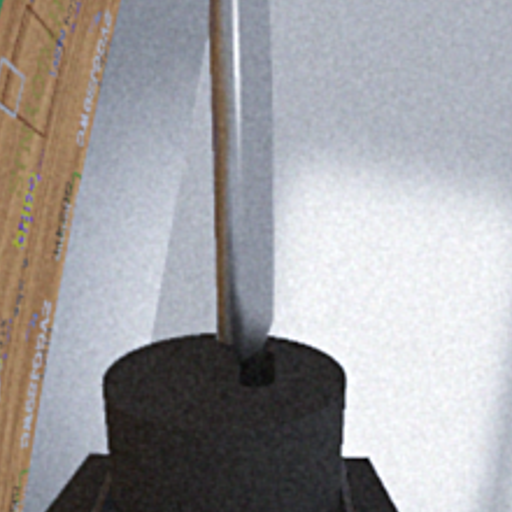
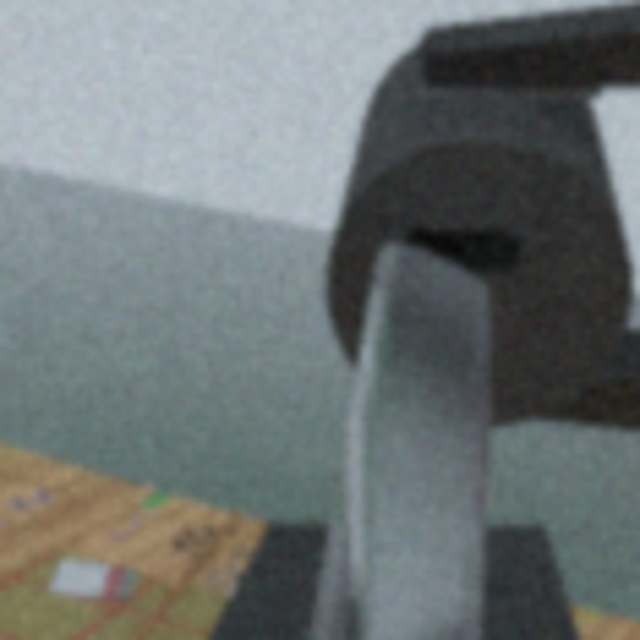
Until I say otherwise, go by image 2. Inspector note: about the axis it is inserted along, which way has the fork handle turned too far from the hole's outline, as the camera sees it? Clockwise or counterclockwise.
clockwise

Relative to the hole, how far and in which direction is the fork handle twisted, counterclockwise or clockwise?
It's twisted 26° clockwise.

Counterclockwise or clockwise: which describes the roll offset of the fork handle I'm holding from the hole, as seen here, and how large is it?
Clockwise, 26°.

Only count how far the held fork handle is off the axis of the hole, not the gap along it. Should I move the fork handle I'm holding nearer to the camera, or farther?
I should move it nearer.

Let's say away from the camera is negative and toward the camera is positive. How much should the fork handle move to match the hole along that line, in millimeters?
+1.9 mm

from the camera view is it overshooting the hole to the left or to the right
to the left
